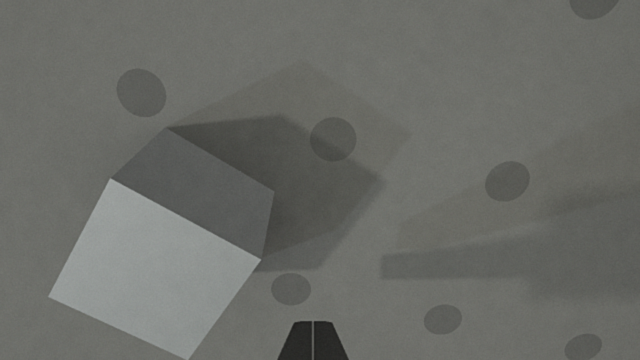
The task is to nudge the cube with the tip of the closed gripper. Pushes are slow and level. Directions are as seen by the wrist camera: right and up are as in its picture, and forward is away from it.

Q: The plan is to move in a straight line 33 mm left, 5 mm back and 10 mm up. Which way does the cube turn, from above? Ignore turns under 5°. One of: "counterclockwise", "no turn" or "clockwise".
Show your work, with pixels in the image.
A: The push goes from (313, 331) to (187, 299).
In the image, it goes mostly left.
The center of mass is at (175, 237). Projected to the push's height, it's at (164, 257).
The push's line passes below the center of mass.
Pushing left, below the center of mass, turns it clockwise.
Answer: clockwise

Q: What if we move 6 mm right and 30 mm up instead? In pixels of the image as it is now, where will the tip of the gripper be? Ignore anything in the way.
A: (334, 223)

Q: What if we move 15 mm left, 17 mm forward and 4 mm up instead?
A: (267, 301)

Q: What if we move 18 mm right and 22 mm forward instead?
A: (368, 308)

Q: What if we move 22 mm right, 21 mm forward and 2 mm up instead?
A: (380, 302)

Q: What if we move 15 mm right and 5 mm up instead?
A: (365, 313)

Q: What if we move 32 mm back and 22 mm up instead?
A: (310, 278)

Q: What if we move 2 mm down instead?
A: (313, 338)

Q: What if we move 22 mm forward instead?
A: (314, 308)
